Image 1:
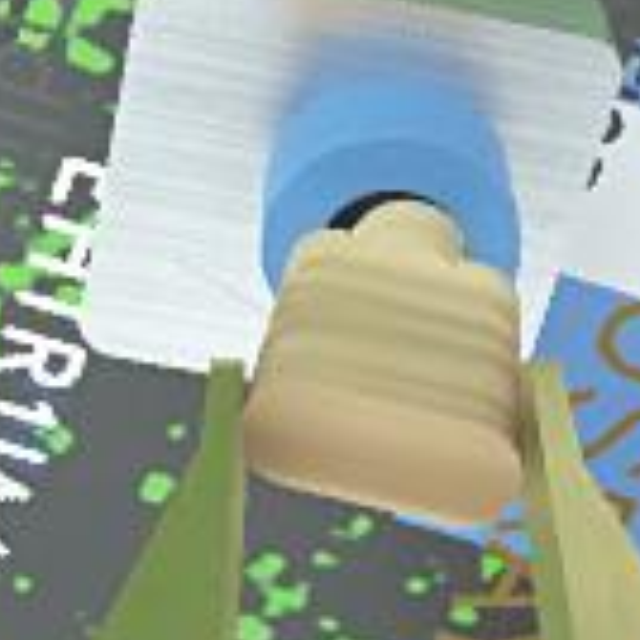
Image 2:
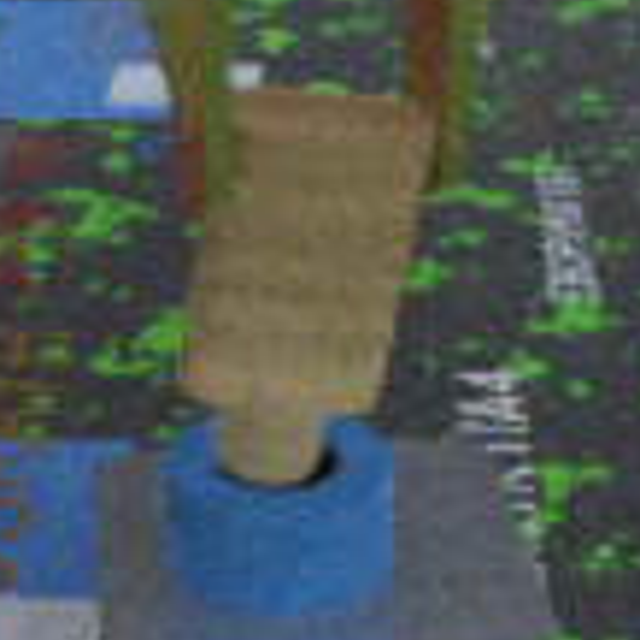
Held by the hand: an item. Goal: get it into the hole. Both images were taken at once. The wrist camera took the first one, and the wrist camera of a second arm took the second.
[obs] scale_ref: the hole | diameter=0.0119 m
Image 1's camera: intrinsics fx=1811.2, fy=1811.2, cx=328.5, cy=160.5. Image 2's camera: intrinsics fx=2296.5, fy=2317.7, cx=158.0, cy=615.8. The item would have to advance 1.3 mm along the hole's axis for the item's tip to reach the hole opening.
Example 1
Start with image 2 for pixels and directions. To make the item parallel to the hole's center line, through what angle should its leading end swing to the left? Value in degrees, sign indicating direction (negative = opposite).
-8.7

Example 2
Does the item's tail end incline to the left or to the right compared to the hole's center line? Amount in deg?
8.7 degrees right

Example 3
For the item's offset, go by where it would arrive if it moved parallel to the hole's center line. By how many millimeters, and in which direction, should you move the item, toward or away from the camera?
0.9 mm away from the camera

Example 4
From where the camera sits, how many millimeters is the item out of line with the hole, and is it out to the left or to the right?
1.3 mm, to the left

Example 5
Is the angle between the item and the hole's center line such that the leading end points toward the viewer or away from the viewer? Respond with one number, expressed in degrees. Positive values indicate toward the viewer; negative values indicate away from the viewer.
-9.1
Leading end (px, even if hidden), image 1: (408, 256)
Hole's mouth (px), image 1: (390, 252)
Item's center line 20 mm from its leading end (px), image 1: (394, 347)
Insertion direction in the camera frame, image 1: [0.00, -0.49, 0.87]
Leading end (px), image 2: (264, 452)
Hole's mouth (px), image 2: (276, 459)
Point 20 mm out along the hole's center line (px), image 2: (277, 276)
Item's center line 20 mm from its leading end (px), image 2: (296, 285)
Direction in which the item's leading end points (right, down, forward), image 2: [-0.12, 0.75, 0.65]
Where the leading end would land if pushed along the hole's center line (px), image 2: (264, 463)
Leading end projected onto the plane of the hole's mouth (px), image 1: (407, 248)

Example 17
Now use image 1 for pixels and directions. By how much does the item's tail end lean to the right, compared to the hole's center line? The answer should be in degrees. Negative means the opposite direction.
-4.6

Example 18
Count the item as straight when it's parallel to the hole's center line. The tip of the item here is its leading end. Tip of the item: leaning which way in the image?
Right

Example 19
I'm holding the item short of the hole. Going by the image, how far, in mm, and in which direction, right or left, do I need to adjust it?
1.5 mm, left
